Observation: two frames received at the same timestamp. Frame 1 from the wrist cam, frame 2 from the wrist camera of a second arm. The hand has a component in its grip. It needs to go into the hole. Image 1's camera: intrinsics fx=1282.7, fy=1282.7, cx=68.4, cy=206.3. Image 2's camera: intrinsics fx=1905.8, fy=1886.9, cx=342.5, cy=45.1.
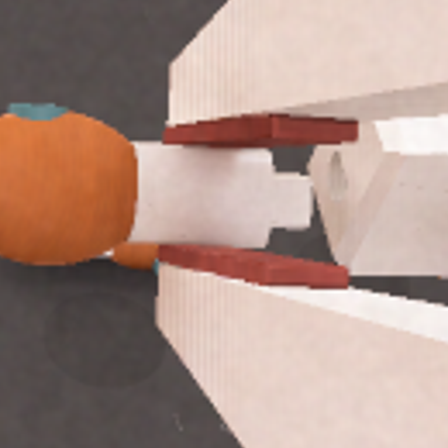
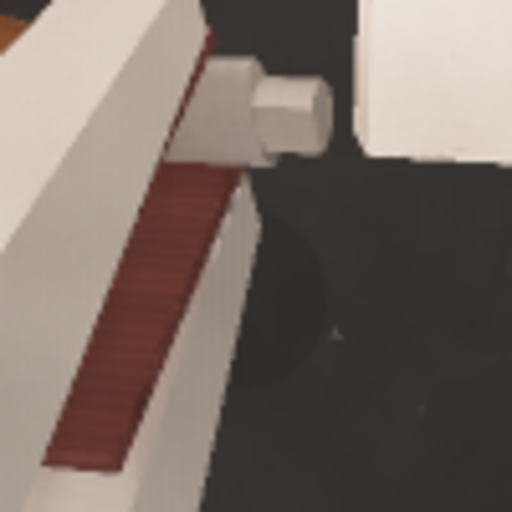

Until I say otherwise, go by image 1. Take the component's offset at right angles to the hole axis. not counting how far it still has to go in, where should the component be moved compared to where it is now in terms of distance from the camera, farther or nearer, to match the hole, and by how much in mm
farther, 5.9 mm
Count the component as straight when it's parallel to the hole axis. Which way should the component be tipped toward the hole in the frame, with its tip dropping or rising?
rising
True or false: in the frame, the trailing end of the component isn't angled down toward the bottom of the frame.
True
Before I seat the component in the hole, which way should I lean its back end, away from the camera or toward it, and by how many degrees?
Away from the camera, by 2.3 degrees.
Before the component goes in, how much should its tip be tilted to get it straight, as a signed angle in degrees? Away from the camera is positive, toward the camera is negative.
-2.3°
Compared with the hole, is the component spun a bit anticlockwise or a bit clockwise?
clockwise
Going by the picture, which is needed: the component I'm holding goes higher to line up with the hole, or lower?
higher
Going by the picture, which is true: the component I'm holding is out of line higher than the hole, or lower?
lower
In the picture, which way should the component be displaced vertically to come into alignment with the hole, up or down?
Up
